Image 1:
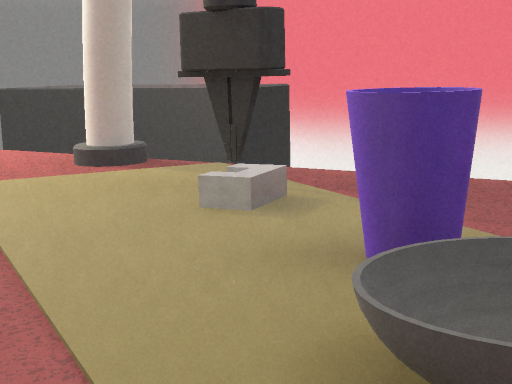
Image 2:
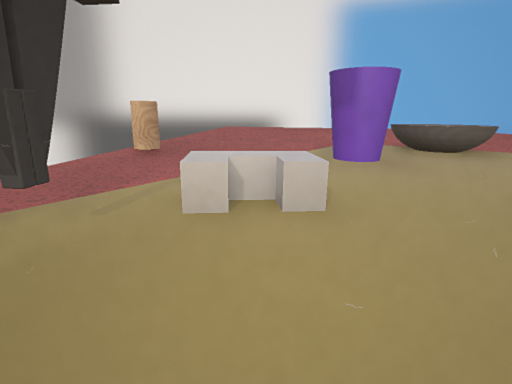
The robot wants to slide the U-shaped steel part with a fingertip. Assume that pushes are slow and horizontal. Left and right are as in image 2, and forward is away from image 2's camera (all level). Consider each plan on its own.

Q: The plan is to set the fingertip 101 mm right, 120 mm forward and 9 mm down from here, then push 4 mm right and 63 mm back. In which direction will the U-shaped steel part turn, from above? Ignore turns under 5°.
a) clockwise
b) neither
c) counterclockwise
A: a

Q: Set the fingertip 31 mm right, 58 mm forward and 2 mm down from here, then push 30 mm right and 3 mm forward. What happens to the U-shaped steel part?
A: It slides along with almost no turn.

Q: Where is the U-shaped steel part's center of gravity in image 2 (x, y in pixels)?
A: (251, 177)

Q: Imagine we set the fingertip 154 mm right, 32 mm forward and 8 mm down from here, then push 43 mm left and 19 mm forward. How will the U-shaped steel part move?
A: It slides along with almost no turn.
